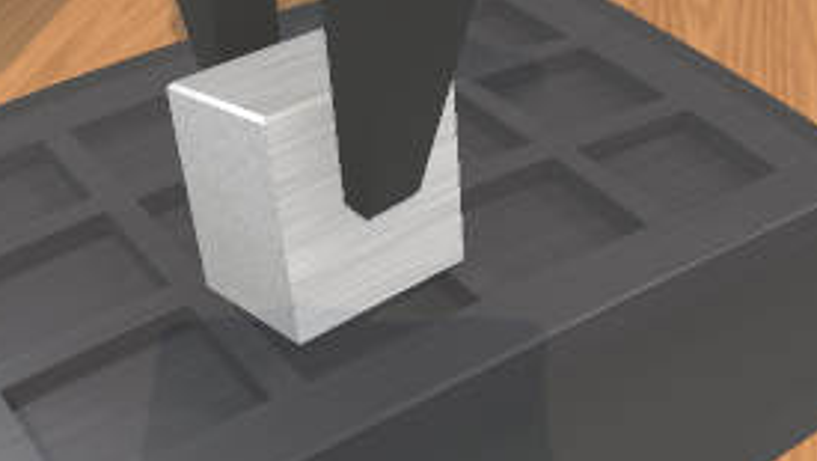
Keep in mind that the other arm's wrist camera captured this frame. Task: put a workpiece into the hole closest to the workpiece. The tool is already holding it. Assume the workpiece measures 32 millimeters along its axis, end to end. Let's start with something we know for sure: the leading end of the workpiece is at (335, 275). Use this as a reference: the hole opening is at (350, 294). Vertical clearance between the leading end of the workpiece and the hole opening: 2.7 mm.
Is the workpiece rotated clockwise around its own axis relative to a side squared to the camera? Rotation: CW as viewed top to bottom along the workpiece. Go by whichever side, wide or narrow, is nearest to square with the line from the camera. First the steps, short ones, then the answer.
Across its bottom, its midline runs from (255, 315) to (408, 239)
Square to the camera, that would run from (238, 288) to (432, 263)
So it's rolled about 34° counterclockwise
So: no
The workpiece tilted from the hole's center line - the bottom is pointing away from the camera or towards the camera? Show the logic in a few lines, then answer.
If it were straight, the workpiece would be seen about 51° from end-on
It's seen about 60° from end-on
Its top leans 60 - 51 = 9° away from the camera, so its bottom points towards the camera
So: towards
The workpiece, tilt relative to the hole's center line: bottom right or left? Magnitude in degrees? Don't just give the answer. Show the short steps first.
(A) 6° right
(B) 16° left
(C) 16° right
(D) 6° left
Bottom at (335, 275)
30 mm back along its center line: (309, 80)
If it were straight, that would be at (334, 93)
The difference has a component of 25.7 px left
At about 7.89 px/mm, that's 25.7 / 7.89 = 3.3 mm
Its top leans asin(3.3 / 30) = 6° that way, so its bottom points right
So: A
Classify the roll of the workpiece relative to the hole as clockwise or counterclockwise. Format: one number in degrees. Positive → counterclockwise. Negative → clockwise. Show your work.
Across its bottom, its midline runs from (255, 315) to (408, 239)
Matched to the hole, that would run from (250, 312) to (413, 242)
So it's rolled about 5° counterclockwise
So: +5
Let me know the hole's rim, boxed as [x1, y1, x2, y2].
[220, 220, 481, 382]
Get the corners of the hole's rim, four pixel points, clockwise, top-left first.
(220, 290), (387, 220), (481, 300), (306, 382)
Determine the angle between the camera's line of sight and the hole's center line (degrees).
50°
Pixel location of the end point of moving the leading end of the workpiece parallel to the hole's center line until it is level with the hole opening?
(335, 289)
